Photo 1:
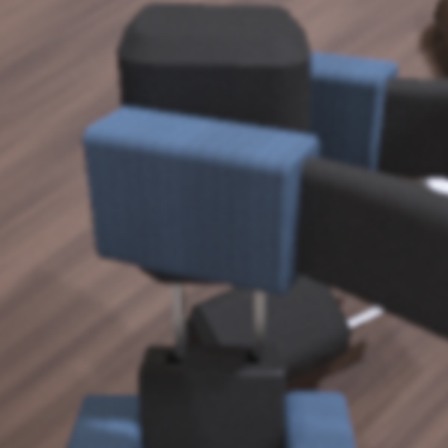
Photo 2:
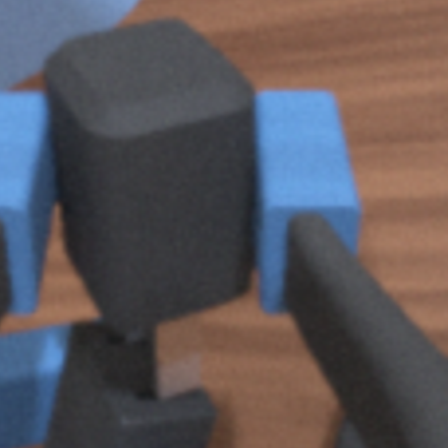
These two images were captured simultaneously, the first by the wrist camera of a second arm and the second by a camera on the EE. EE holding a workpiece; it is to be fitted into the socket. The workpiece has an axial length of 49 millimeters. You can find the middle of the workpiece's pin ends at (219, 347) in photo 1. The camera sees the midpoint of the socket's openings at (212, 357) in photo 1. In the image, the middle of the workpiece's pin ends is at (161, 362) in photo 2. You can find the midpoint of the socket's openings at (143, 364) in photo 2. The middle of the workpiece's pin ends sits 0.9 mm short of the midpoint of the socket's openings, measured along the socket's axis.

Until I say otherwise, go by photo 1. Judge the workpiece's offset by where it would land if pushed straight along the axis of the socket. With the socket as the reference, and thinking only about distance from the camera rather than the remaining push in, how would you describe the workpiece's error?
Further from the camera than the target
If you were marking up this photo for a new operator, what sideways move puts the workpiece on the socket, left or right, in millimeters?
Left, 1 mm
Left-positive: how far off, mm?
-1 mm
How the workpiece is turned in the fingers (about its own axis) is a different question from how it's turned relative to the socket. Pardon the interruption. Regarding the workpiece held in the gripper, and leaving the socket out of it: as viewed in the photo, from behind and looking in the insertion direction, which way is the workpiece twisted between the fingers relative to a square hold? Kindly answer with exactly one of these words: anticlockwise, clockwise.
anticlockwise
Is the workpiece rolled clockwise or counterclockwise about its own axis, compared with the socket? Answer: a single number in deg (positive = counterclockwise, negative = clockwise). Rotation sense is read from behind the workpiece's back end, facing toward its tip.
1
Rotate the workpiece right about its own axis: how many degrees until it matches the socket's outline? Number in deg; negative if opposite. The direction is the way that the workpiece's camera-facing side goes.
-1
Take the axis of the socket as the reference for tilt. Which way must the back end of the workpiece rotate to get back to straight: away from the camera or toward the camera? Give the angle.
Away from the camera, 17°
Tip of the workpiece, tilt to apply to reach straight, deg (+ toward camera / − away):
17°
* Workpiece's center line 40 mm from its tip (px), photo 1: (215, 95)
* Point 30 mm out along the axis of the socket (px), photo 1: (208, 163)
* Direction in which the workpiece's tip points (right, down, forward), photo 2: [0.02, 0.84, 0.54]
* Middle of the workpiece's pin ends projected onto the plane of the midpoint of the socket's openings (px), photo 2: (160, 367)
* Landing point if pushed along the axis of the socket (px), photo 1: (219, 353)
